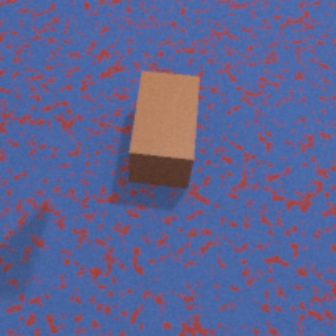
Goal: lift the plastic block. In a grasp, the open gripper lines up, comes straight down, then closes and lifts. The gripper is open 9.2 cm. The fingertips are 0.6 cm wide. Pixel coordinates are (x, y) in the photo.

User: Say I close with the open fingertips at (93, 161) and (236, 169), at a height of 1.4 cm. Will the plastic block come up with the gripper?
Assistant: Yes.
